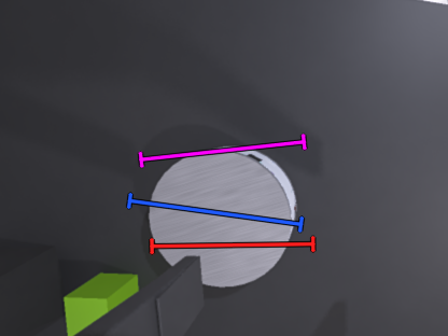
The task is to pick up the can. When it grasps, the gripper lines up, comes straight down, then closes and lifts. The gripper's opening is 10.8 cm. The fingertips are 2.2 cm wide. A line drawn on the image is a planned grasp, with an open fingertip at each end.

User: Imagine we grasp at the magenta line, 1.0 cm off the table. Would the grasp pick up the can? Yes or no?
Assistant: No
